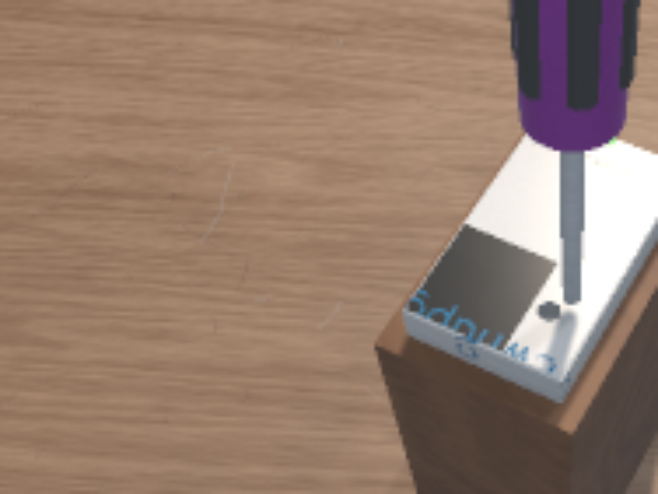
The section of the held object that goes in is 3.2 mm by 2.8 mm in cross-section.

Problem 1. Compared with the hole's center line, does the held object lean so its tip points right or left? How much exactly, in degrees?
1 deg right
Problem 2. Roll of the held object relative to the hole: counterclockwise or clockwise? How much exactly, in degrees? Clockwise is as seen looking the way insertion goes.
Can't tell exactly from this view: probably between 42 deg clockwise and 6 deg counterclockwise. I'd look again from closer, or from another side.
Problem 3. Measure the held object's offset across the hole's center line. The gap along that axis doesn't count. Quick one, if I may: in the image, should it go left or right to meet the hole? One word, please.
left
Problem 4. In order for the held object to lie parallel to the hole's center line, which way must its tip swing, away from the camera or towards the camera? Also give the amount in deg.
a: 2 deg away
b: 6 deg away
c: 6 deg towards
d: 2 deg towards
a
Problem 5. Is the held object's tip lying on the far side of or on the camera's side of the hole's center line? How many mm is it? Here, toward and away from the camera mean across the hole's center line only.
0.8 mm to the far side
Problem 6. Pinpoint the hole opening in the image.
(549, 311)
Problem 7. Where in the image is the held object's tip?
(571, 298)
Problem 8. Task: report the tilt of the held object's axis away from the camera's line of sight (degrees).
38
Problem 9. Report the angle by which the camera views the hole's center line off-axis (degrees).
34
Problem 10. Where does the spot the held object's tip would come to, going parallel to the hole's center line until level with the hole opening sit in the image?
(571, 307)
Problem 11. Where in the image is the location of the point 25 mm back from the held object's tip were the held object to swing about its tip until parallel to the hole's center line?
(574, 188)
